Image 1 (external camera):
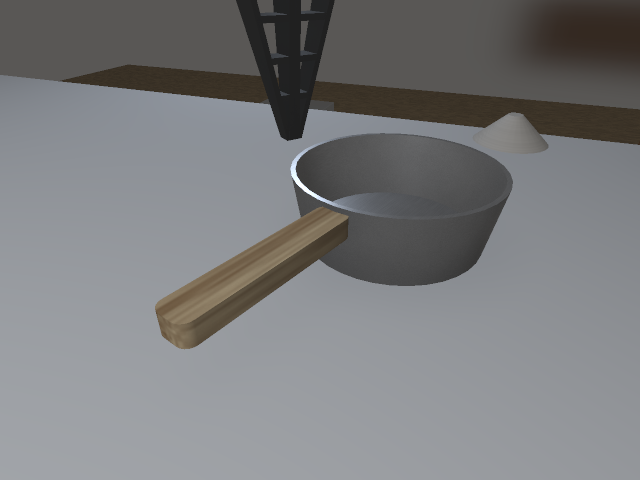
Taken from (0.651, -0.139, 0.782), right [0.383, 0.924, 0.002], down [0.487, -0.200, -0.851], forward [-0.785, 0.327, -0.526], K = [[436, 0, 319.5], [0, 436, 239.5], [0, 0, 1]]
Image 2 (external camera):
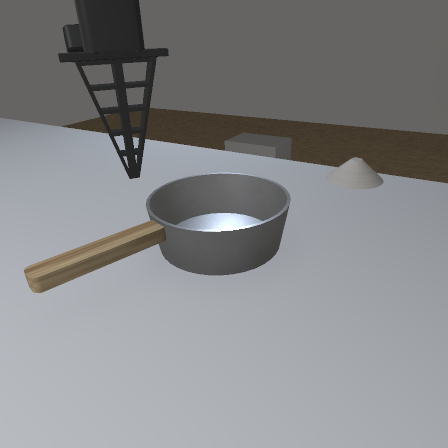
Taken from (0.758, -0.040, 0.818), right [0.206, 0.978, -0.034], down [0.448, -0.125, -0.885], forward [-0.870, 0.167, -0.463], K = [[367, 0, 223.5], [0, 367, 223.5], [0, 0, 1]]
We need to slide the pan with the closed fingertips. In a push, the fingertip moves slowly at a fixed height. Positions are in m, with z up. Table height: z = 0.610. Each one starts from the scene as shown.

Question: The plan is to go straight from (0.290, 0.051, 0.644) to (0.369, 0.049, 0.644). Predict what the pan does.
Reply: It slides, and turns clockwise by about 10° (seen from above).

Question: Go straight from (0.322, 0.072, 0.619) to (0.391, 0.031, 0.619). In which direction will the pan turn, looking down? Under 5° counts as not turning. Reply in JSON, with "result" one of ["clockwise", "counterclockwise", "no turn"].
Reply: {"result": "no turn"}

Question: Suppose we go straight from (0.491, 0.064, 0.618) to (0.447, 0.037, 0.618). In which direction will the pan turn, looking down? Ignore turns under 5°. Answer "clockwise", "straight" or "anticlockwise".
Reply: straight

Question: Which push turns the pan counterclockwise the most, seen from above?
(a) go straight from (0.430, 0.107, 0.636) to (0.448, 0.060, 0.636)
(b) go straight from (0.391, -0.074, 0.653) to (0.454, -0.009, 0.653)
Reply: (b)

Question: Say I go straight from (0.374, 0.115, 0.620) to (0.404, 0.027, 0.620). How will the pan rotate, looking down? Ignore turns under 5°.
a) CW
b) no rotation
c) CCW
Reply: b

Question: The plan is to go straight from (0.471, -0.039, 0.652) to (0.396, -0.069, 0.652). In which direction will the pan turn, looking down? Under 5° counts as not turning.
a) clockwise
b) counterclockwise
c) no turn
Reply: a

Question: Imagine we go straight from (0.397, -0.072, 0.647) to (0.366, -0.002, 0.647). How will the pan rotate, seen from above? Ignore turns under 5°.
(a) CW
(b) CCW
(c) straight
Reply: a

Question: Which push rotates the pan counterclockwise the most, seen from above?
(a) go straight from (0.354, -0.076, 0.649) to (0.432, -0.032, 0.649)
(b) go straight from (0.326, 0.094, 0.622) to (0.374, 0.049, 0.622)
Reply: (a)
